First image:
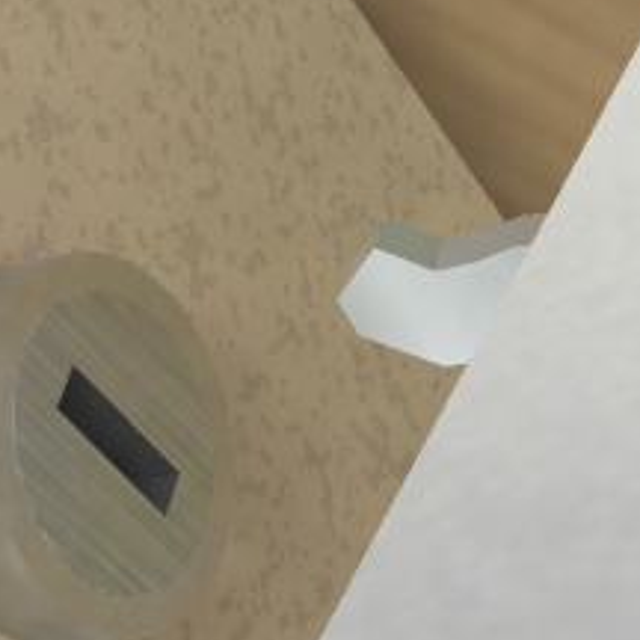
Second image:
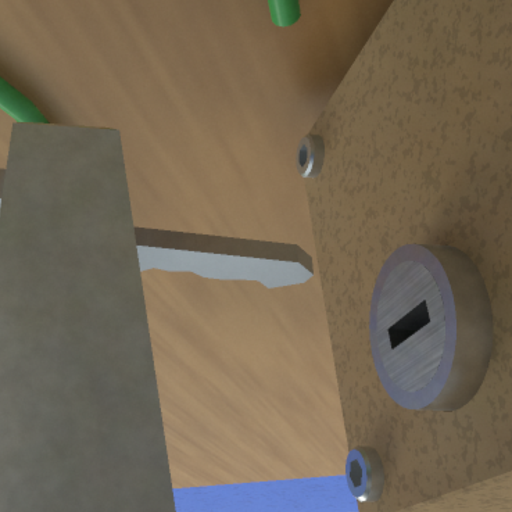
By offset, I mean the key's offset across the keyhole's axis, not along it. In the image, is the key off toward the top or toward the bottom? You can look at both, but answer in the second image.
Top
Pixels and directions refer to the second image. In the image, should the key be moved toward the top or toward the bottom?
Bottom
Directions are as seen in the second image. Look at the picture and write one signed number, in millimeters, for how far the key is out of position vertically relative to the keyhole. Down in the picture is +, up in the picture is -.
-5.4 mm
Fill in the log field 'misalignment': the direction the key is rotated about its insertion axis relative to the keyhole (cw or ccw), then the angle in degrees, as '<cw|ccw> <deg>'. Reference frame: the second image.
cw 4
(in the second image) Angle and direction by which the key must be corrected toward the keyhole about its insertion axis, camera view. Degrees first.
4° counterclockwise
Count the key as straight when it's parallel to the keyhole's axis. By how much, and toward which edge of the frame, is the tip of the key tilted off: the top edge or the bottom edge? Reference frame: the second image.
3° toward the bottom edge
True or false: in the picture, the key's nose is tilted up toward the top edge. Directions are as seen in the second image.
False
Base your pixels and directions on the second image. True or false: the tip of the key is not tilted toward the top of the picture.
True
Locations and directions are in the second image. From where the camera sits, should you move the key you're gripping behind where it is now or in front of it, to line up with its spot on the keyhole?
In front
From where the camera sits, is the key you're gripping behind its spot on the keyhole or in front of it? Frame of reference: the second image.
Behind
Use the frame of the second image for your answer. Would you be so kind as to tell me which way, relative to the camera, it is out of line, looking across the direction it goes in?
Away from the camera
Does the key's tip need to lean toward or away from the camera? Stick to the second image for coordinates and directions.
It needs to lean toward the camera.
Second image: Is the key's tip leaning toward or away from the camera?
It's leaning away from the camera.
